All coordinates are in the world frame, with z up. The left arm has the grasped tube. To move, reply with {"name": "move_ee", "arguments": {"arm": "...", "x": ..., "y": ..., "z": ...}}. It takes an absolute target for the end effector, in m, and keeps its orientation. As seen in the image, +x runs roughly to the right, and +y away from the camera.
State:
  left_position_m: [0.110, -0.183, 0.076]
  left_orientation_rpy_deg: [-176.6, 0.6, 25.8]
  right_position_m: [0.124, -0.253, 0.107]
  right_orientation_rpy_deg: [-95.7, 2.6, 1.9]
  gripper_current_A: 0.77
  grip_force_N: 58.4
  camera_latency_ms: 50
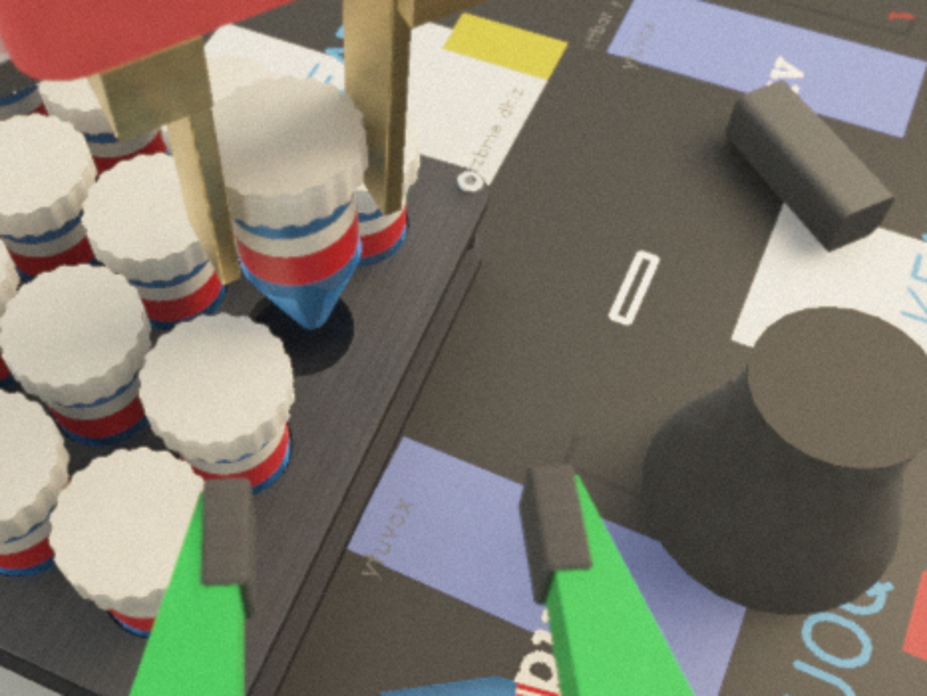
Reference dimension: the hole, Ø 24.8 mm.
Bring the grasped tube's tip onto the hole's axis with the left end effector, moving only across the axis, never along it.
{"name": "move_ee", "arguments": {"arm": "left", "x": 0.106, "y": -0.175, "z": 0.076}}

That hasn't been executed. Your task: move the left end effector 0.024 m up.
{"name": "move_ee", "arguments": {"arm": "left", "x": 0.110, "y": -0.183, "z": 0.100}}
